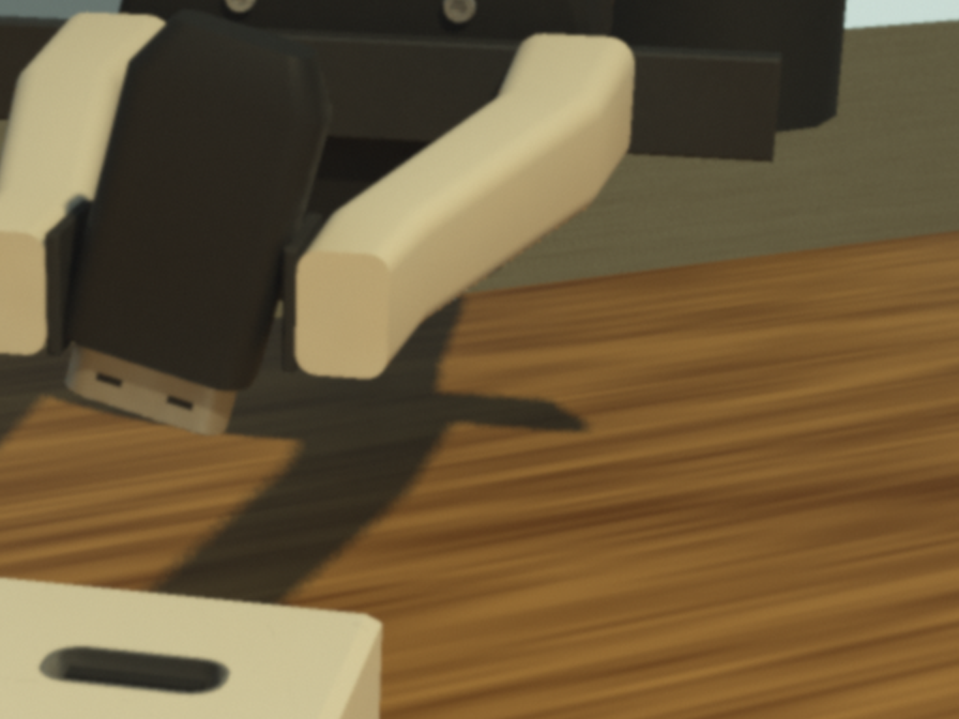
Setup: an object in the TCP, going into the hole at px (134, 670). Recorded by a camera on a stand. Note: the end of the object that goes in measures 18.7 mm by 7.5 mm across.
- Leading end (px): x=145, y=405
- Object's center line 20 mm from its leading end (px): x=190, y=239
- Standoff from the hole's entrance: 23.4 mm
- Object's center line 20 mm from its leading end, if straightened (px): x=145, y=230
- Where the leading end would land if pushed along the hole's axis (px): x=146, y=598
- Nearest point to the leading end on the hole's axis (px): x=133, y=464
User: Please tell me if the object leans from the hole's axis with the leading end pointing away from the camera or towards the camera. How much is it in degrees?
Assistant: 3° away
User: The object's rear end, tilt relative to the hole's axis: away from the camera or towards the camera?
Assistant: Towards
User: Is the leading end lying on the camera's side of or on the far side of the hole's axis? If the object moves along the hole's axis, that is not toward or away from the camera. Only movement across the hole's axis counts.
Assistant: Far side
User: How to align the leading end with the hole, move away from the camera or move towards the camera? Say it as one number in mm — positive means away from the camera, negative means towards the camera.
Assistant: -19.2
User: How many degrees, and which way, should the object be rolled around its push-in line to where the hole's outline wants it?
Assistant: 2° clockwise.
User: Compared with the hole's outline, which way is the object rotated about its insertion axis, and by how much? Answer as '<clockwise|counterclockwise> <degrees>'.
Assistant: counterclockwise 2
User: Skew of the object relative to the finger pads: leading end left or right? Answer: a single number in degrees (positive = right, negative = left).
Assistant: -15
